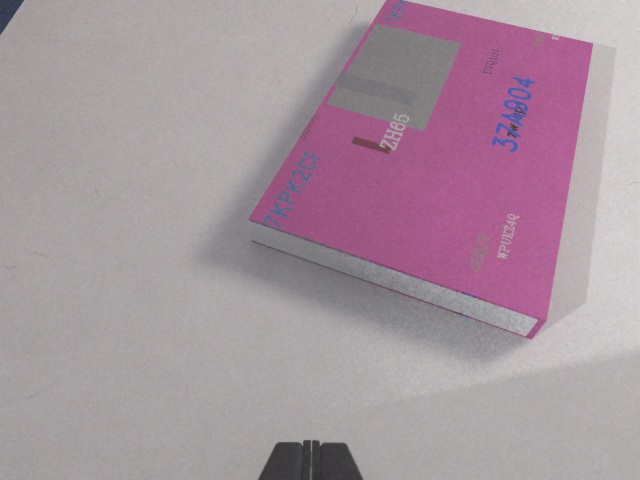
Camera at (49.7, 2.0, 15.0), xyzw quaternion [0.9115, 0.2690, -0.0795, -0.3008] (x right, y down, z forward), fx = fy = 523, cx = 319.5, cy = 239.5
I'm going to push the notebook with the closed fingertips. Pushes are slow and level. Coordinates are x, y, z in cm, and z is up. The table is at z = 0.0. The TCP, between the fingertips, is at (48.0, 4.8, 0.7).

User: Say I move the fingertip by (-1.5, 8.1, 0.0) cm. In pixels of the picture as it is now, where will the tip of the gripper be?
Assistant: (403, 229)

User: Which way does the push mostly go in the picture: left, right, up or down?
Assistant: up

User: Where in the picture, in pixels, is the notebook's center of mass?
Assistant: (443, 130)

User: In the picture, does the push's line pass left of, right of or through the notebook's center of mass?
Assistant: Through it

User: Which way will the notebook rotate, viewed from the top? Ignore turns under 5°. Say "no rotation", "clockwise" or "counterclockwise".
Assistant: no rotation

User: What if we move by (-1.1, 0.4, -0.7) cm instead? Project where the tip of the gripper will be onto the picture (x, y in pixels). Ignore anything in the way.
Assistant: (285, 435)

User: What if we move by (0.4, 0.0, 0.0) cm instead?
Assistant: (324, 474)

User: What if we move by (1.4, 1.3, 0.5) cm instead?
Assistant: (383, 447)

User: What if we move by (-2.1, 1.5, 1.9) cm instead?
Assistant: (272, 347)
